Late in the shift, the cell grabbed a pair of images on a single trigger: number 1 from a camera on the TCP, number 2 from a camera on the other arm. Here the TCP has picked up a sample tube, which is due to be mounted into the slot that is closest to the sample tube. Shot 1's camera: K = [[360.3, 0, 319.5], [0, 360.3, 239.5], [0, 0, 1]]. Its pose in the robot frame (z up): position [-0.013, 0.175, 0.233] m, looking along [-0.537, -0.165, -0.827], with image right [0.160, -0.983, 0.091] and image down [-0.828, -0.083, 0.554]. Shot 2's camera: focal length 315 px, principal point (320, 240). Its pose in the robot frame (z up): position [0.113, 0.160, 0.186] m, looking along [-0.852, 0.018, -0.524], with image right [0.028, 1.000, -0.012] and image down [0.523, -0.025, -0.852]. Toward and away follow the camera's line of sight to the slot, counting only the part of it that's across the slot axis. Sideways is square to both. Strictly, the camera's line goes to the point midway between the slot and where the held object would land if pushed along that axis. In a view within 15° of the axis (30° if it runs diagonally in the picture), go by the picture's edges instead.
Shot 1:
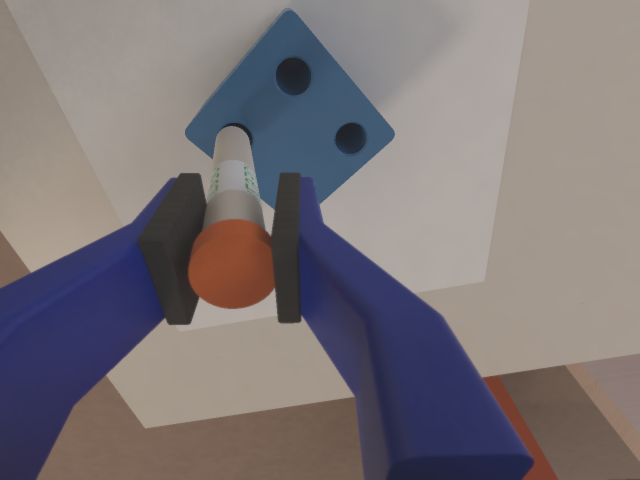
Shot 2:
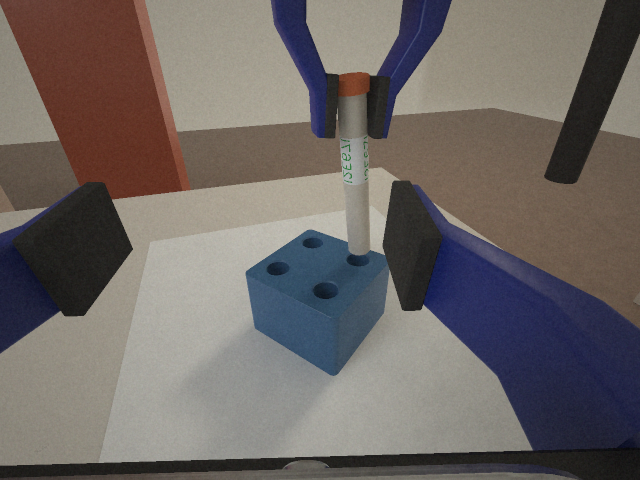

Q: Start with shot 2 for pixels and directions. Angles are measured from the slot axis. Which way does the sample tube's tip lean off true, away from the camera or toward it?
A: Away

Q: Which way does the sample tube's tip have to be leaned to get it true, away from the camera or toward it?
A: Toward

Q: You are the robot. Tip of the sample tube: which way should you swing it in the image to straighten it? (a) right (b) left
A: b

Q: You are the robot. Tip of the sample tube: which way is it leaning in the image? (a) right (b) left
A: a
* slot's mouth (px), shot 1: (235, 139)
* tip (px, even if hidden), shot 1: (232, 142)
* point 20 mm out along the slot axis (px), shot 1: (231, 154)
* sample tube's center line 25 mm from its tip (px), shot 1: (233, 157)
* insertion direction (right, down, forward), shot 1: [-0.09, -0.55, 0.83]
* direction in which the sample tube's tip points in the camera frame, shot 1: [-0.21, -0.48, 0.85]
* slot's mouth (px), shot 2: (357, 258)
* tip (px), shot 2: (359, 249)
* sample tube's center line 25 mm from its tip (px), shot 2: (357, 220)
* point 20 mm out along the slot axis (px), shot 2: (359, 235)
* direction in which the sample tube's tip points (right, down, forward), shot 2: [0.12, 0.79, 0.60]
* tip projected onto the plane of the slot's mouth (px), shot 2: (358, 260)
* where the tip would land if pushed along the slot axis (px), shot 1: (235, 136)
